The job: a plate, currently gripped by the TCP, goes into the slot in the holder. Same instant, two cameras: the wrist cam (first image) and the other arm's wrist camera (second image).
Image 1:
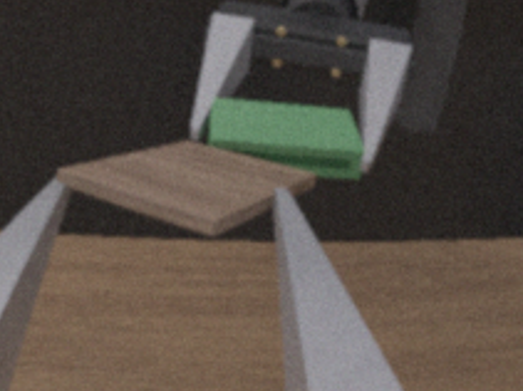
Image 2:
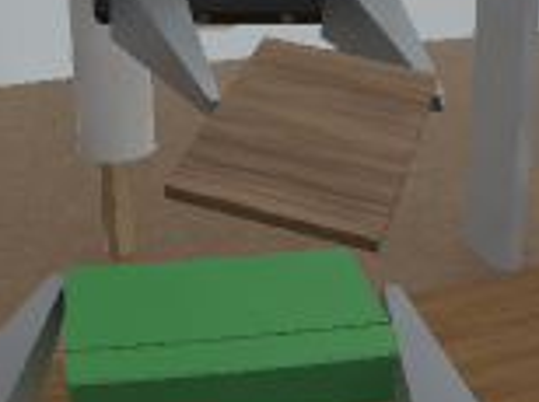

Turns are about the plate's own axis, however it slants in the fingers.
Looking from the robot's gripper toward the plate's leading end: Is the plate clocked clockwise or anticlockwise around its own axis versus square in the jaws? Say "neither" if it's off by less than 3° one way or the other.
clockwise
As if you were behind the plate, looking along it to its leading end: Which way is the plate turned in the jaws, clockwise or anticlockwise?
clockwise
